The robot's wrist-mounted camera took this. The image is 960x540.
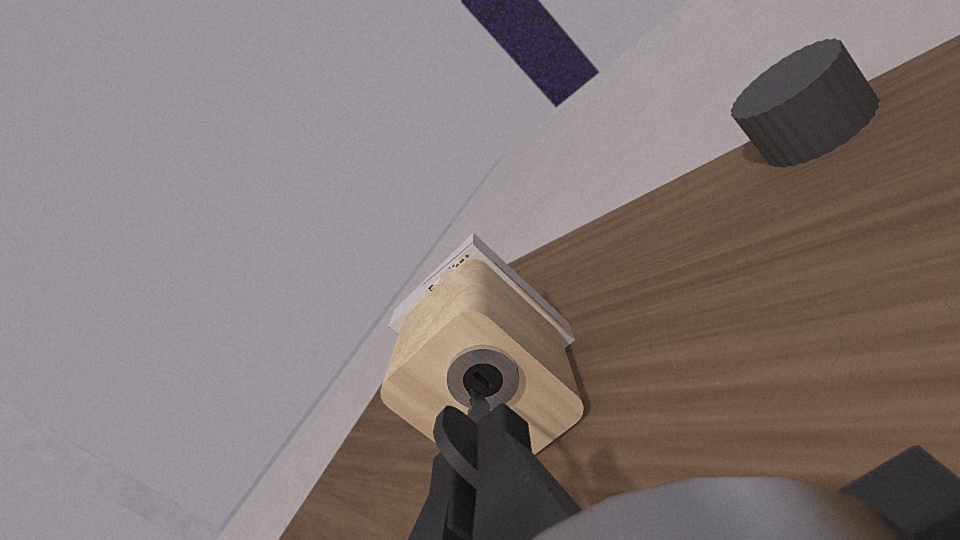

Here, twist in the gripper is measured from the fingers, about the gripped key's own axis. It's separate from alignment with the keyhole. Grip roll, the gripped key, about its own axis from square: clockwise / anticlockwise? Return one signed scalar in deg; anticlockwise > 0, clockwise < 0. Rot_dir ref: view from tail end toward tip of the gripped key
3
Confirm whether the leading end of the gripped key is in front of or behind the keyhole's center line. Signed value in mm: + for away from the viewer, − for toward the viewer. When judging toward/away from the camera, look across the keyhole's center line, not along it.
-3
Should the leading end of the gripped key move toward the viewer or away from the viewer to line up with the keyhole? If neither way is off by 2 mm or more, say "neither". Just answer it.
away
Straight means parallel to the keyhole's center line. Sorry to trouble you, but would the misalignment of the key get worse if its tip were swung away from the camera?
Yes
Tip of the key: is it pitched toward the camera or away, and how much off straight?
Away, 19°
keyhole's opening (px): (482, 380)
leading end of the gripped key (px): (478, 394)
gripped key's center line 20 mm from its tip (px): (478, 416)
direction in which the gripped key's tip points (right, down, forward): [-0.01, -0.05, 1.00]
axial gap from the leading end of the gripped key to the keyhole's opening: 12 mm
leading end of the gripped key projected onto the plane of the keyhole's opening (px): (478, 374)
